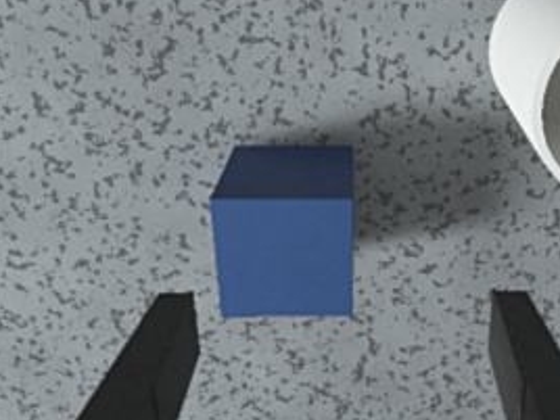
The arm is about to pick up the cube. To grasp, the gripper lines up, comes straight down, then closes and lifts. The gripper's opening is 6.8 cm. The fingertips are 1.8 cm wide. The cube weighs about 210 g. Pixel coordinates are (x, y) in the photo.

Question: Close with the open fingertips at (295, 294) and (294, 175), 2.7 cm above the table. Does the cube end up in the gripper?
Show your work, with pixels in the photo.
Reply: Way in: a finger hits the cube at (267, 206).
Answer: No.
